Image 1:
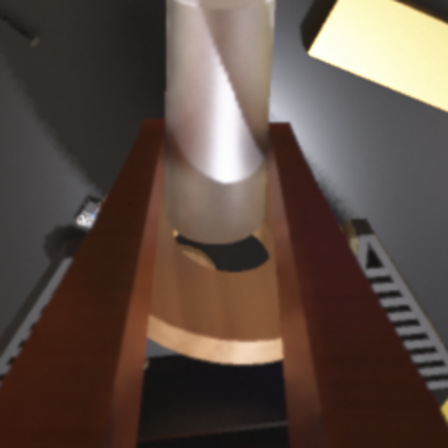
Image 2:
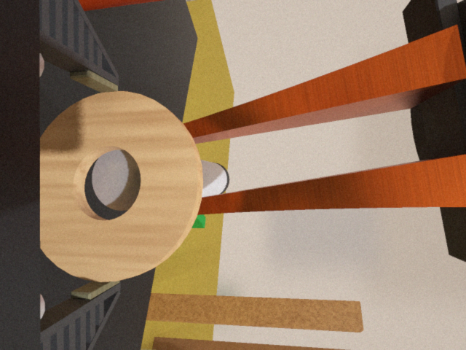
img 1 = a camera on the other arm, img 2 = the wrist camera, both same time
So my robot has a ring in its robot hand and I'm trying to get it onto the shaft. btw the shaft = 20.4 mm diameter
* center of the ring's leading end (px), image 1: (224,235)
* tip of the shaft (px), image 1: (214,210)
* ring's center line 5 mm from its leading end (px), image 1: (220,255)
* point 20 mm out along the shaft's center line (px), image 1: (212,289)
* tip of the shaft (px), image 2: (121,178)
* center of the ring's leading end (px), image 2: (116,184)
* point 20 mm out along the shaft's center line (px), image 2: (80,177)
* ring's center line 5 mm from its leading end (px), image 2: (106,182)
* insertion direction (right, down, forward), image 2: [0.18, 0.02, 0.98]
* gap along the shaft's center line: 5.2 mm
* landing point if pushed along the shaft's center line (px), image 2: (125,184)
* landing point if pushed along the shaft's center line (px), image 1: (225,213)
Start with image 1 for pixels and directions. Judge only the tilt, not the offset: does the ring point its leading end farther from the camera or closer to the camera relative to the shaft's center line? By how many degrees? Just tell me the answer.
0°
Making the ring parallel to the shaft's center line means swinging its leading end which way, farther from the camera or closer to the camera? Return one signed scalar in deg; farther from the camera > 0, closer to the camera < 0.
0
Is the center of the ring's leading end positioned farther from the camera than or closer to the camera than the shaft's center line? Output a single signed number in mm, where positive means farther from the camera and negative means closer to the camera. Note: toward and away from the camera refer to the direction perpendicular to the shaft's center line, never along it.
-0.9
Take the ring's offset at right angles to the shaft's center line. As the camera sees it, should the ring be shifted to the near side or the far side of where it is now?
the far side
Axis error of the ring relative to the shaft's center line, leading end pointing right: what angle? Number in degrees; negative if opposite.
7
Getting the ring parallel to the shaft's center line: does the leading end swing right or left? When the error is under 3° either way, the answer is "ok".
left
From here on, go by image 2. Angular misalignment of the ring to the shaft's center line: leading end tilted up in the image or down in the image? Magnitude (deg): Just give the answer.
down, 7°
